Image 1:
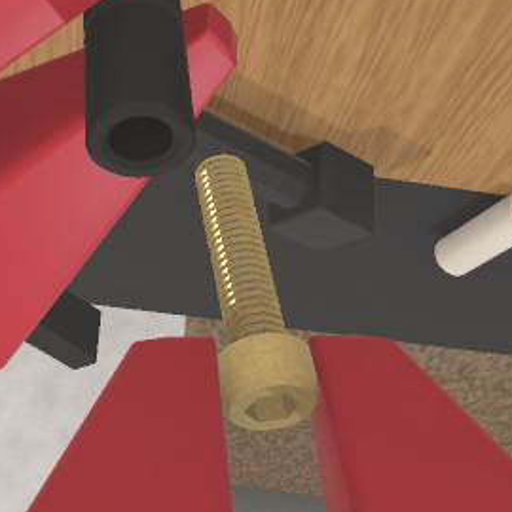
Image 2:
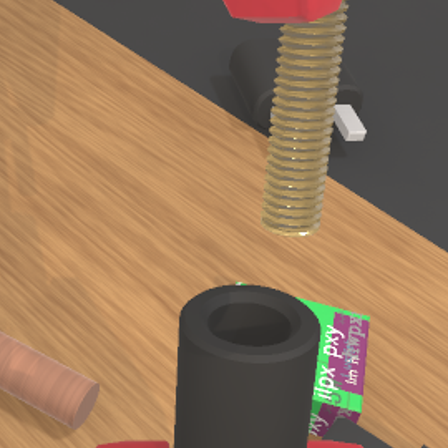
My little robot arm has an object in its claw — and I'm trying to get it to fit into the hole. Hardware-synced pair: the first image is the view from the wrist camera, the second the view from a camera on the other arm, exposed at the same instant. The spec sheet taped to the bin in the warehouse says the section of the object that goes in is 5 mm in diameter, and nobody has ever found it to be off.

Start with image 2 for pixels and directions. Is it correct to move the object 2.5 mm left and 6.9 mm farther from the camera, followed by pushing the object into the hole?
Not yet. That move goes the wrong way. Swing the object's rear end 4 degrees closer to the camera, pivoting on its tip. Move the object 2.5 mm left and 6.9 mm closer to the camera. Then guide it straight in.
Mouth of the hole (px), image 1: x=141, y=144
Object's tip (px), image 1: x=219, y=171
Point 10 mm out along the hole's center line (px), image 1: x=146, y=224
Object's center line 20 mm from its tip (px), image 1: x=261, y=356
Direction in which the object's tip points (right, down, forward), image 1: [-0.09, -0.69, 0.72]
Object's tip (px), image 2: x=289, y=225
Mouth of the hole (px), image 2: x=249, y=317
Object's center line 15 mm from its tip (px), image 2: x=310, y=44
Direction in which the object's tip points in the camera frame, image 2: [-0.04, 0.93, 0.37]
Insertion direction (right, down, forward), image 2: [-0.01, 0.90, 0.43]
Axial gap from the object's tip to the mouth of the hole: 4.9 mm
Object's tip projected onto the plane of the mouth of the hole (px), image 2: x=284, y=277
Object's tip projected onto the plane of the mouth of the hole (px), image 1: x=214, y=133

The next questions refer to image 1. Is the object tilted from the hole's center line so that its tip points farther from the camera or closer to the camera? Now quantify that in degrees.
0 degrees
